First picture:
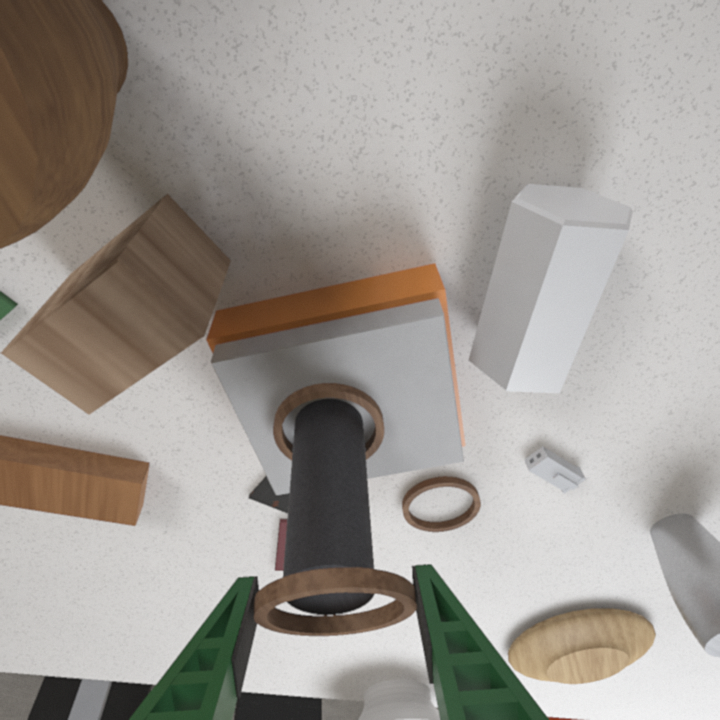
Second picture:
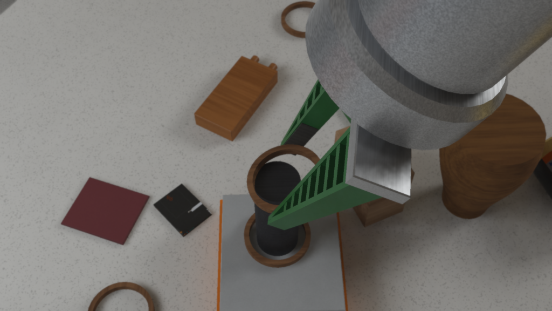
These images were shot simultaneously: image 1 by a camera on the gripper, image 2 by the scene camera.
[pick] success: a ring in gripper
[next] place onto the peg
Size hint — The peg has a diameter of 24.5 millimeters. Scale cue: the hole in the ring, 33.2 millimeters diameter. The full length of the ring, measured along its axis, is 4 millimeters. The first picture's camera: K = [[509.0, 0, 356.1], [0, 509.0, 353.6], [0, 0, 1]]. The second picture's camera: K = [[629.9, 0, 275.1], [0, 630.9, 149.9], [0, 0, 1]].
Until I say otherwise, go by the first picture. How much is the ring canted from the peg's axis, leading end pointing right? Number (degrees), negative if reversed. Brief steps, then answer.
Leading end at x=335, y=595
10 mm back along its center line: x=337, y=640
If it were straight, that would be at x=335, y=637
The difference has a component of 1.3 px right
At about 4.29 px/mm, that's 1.3 / 4.29 = 0.3 mm
Its back end leans asin(0.3 / 10) = 2° that way, so its leading end points left
So: -2

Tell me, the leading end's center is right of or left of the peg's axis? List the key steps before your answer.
Leading end at x=335, y=595, peg at x=329, y=591
Gap along the axis ≈ 4.1 mm
Pushed straight on, it lands at x=335, y=580
Its miss has a component of 6.3 px right
Scale that way ≈ 3.89 px/mm
Offset = 6.3 / 3.89 = 1.6 mm
So: right

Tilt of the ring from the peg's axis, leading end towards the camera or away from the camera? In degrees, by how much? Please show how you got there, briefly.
If it were straight, the ring would be seen about 62° from end-on
It's seen about 73° from end-on
Its back end leans 73 - 62 = 11° away from the camera, so its leading end points towards the camera
So: 11 degrees towards

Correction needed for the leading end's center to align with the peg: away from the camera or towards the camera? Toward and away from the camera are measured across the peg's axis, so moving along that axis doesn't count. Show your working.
The first picture: leading end at x=335, y=595, peg at x=329, y=591
The second picture: leading end at x=286, y=181, peg at x=276, y=180
Let g be the gap along the axis, d the offset away from the first picture's camera, and s the offset to the right in the first picture
s ≈ 1.6 mm
In the first picture it looks 1.0 mm out along the axis: 0.88 g + 0.48 d = 1.0
In the second picture it looks 4.9 mm across the axis (right is positive): -0.98 d - 0.22 s = 4.9
Solving: g = 4.1 mm, d = -5.4 mm
So: away
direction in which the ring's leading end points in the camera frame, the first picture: [-0.07, -0.74, 0.67]
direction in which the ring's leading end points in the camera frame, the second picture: [0.21, 0.57, 0.79]
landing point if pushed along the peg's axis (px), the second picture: x=286, y=185

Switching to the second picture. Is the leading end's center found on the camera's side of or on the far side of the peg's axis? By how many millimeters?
2.7 mm to the camera's side

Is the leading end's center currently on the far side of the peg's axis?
no
